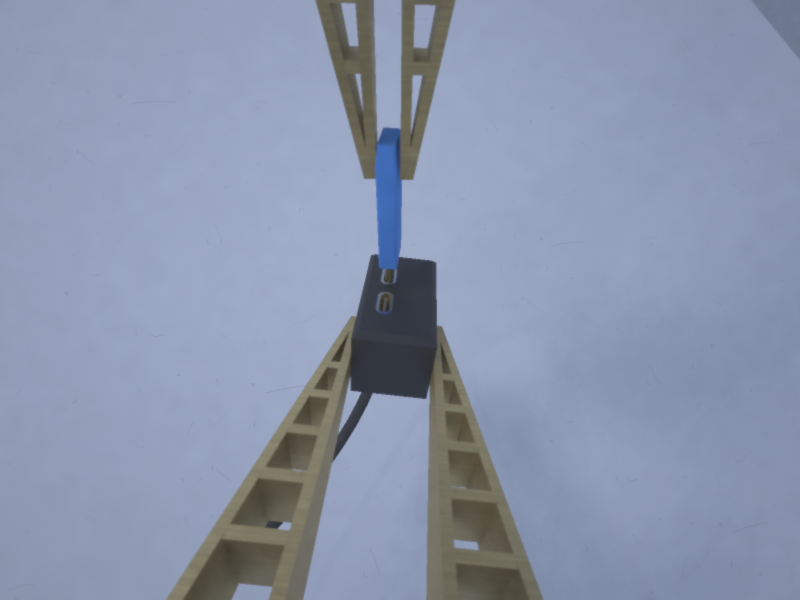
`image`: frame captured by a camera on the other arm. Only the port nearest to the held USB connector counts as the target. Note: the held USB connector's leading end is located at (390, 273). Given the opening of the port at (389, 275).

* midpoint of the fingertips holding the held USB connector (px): (389, 174)

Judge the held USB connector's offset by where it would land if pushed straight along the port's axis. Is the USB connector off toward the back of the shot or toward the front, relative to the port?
Toward the front

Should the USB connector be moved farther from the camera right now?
Yes
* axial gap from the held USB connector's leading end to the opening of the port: 2.3 mm
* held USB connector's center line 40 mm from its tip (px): (389, 157)

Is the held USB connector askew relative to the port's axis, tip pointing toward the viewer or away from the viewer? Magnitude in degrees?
away, 8°

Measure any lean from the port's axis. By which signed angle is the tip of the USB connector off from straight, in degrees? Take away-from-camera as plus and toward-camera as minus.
+8°

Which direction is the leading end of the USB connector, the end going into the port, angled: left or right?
right

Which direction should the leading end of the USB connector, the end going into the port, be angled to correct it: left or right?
left

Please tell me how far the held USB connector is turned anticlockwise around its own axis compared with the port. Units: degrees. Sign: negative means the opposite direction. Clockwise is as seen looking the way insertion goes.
-3
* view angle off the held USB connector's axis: 47°
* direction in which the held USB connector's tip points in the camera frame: [-0.02, 0.68, 0.74]

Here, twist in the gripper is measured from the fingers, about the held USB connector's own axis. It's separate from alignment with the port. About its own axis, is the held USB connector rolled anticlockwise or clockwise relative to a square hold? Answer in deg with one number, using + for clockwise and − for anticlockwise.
6
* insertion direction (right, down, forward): [-0.09, 0.77, 0.63]
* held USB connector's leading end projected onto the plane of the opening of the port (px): (390, 279)
